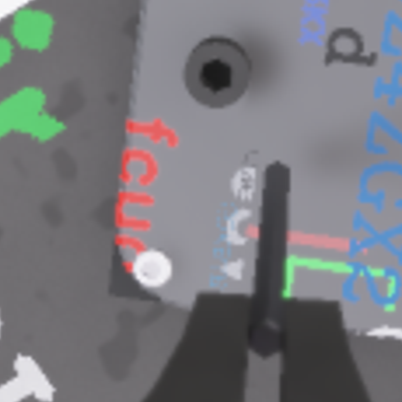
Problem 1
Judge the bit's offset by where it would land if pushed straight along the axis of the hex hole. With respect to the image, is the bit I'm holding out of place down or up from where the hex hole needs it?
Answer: down
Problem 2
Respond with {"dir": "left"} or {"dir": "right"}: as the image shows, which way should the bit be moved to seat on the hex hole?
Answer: {"dir": "left"}
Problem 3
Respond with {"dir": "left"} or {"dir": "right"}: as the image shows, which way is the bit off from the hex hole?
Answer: {"dir": "right"}
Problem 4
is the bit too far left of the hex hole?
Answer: no
